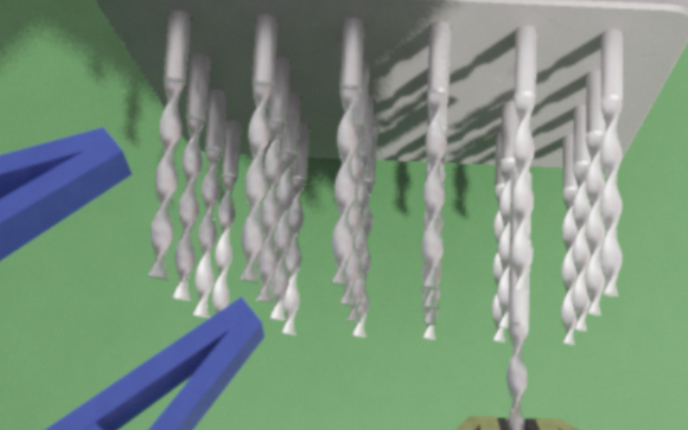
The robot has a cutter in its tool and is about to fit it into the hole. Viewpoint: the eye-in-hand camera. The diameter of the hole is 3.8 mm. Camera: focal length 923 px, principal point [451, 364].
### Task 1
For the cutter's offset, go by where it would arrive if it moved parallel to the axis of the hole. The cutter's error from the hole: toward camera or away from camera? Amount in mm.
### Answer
Toward camera, 7.1 mm.

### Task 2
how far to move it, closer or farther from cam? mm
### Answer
farther, 7.1 mm

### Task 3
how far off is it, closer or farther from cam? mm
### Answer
closer, 7.1 mm

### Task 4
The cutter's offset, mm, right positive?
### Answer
1.0 mm
